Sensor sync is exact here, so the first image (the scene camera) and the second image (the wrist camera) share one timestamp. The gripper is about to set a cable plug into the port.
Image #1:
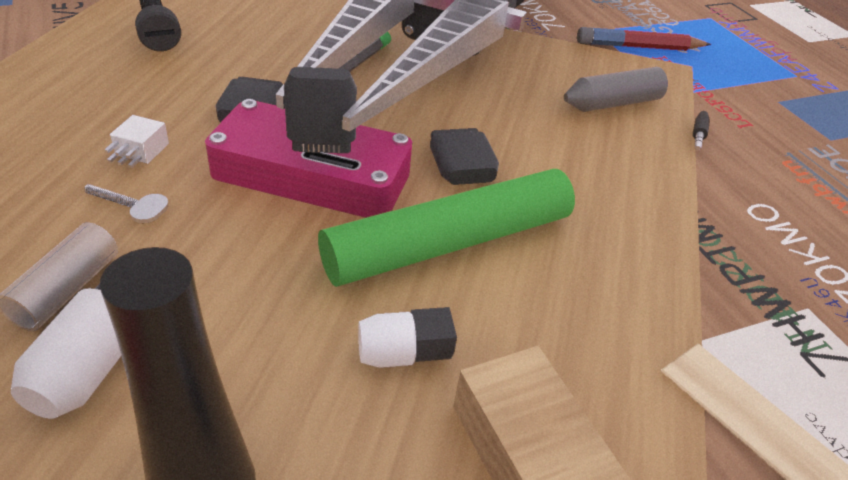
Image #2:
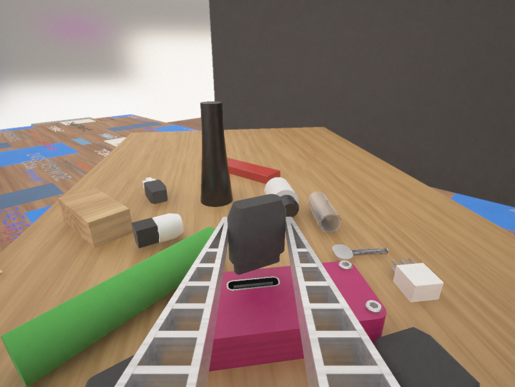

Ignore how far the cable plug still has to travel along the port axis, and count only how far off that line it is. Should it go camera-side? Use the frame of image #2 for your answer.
Yes.

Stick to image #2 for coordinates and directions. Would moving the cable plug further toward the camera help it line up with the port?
Yes

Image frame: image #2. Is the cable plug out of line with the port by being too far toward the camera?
No

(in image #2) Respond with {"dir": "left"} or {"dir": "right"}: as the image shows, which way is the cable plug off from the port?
{"dir": "right"}

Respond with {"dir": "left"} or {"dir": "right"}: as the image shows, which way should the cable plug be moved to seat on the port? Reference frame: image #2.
{"dir": "left"}

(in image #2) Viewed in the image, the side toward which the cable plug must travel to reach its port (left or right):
Left

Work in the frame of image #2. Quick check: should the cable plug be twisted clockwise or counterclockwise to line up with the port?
clockwise

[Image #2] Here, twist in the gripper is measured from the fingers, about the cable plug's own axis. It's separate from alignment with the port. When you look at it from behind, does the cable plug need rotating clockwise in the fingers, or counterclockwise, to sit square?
clockwise

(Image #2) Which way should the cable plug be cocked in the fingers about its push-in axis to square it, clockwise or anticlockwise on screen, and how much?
clockwise, 27°
